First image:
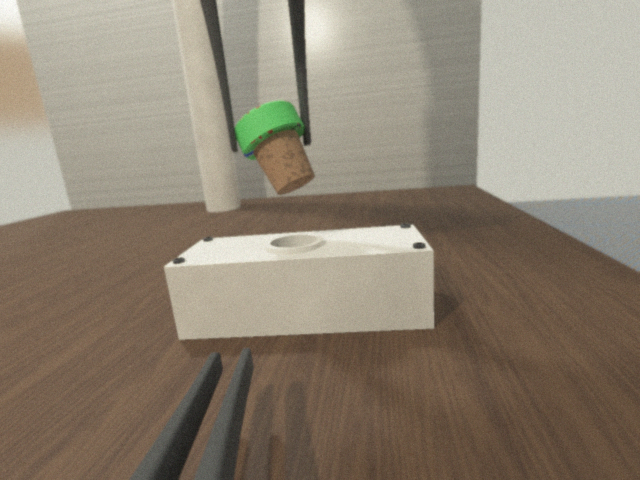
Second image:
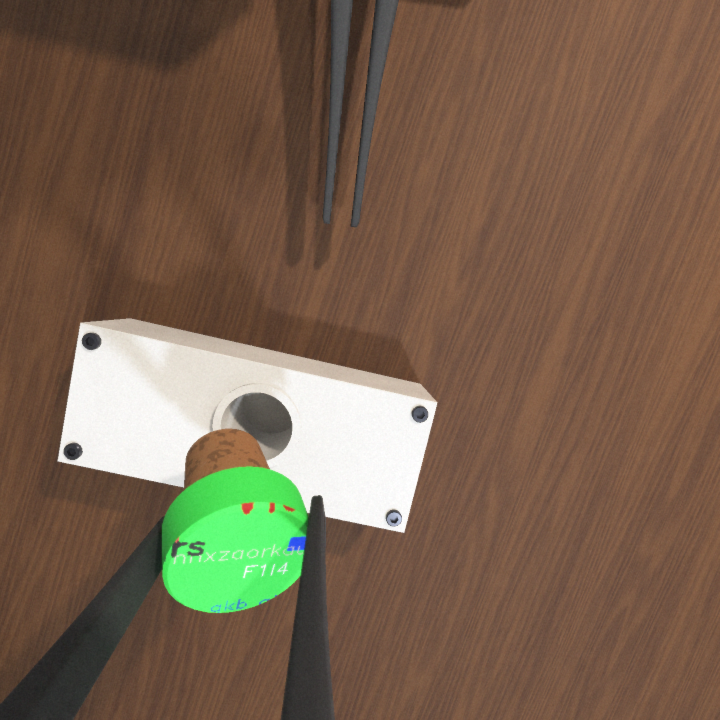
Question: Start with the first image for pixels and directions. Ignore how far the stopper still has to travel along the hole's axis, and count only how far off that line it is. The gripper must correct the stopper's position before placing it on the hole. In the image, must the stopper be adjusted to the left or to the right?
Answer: To the left

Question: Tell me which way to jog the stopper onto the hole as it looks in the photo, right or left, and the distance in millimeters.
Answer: Left, 4.4 millimeters

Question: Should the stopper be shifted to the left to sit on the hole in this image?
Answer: Yes

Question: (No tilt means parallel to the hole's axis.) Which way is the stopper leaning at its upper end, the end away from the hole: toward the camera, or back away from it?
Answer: Back away from it

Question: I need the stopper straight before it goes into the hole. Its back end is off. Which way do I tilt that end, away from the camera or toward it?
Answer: Toward the camera.

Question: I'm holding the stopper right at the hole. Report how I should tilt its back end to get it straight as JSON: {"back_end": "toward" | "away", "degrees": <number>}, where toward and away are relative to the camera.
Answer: {"back_end": "toward", "degrees": 20}

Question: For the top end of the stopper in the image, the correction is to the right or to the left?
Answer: right

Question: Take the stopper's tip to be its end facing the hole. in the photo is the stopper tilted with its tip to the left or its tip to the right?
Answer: right

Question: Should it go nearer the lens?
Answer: Yes
